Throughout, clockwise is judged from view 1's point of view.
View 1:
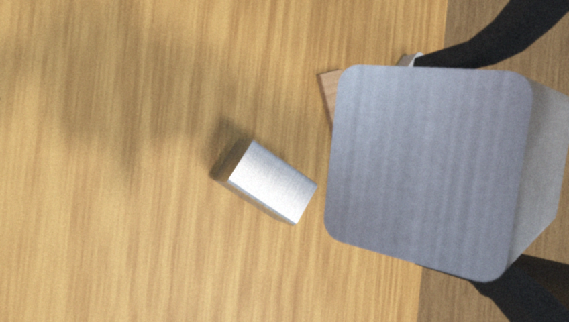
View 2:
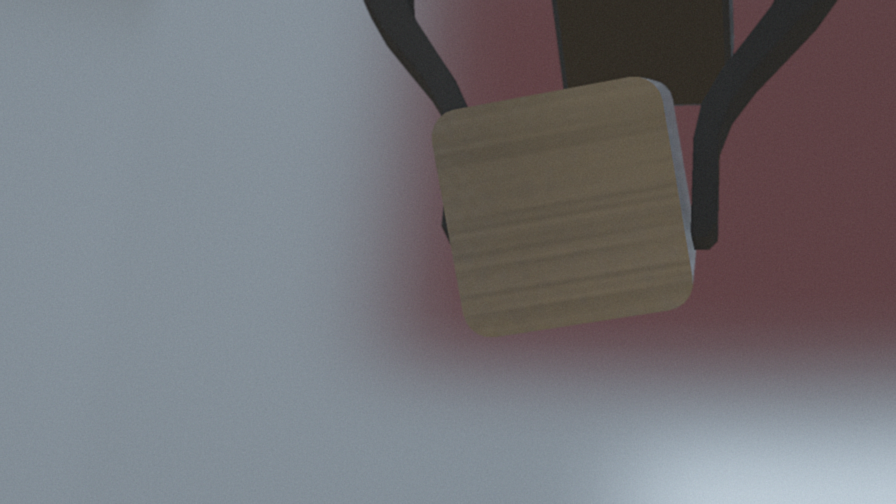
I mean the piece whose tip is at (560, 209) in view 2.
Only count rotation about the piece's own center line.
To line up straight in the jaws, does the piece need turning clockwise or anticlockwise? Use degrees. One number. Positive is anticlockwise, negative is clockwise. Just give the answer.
9
